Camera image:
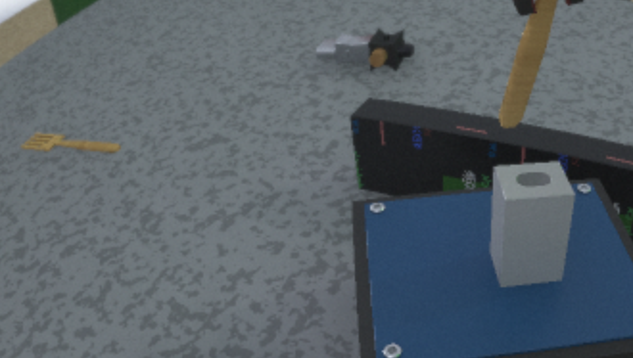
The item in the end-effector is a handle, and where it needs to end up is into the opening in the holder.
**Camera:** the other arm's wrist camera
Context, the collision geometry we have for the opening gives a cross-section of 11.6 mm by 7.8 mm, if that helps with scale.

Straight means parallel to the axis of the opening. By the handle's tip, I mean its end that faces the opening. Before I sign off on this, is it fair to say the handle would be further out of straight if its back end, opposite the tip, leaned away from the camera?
No
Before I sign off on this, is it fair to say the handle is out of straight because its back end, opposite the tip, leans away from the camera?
No
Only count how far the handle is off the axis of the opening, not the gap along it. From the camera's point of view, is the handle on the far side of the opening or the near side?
The far side
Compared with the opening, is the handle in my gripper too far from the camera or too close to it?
It's too far from the camera.
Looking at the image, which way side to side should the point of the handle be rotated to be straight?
Right
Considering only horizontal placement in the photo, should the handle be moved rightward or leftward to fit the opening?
It should be moved rightward.
